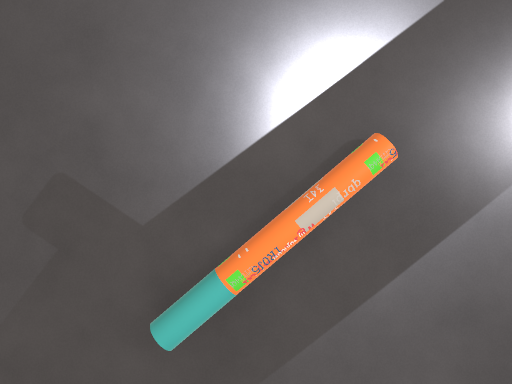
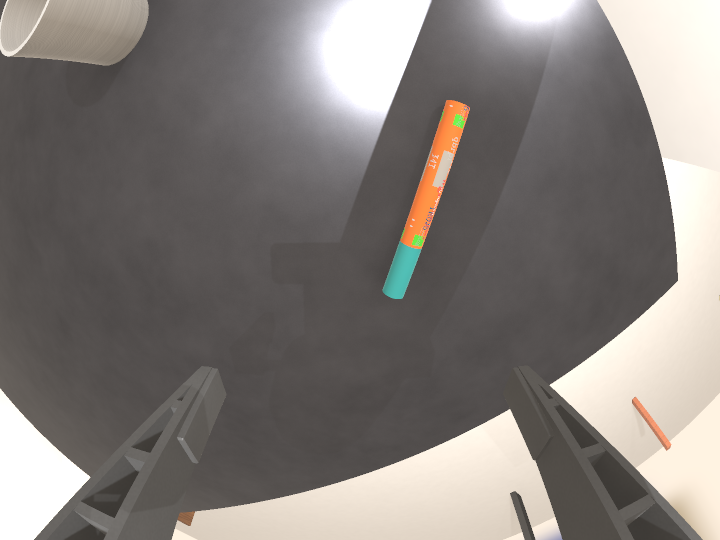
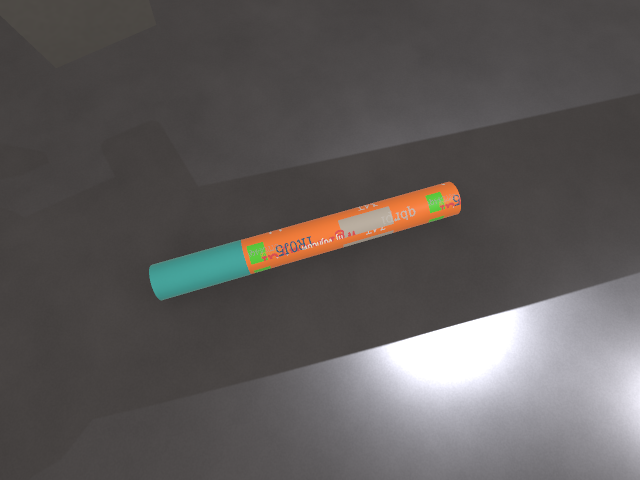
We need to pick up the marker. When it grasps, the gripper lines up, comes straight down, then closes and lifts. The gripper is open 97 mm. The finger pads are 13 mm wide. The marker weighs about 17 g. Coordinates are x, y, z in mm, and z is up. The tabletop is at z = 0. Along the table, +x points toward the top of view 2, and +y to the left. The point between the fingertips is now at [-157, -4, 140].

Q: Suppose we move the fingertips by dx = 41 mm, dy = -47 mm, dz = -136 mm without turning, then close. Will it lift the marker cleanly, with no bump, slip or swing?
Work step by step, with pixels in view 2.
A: Open fingertips: [360, 185] and [497, 192]
Their height above the table: 4 mm
Way in: clear.
The fingers overlap it by 13 mm from their tips.
Width at the pads: 19 mm
Once gripped, the pads press on it head-on.
Weight: about 17 g
Center of mass: [425, 203], 11 mm horizontally from the middle of where it's gripped
The pads can hold that.
Answer: Yes.
